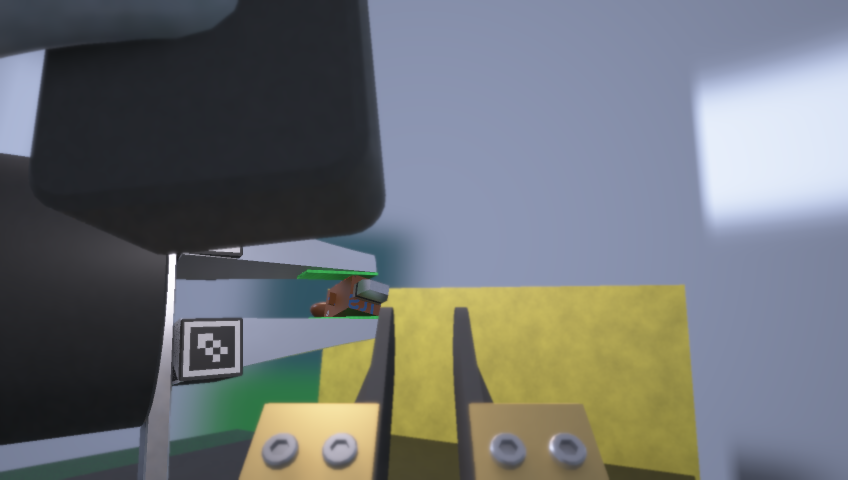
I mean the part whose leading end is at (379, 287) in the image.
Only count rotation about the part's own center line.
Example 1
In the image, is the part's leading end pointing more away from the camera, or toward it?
toward
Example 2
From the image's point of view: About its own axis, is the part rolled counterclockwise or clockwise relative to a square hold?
clockwise
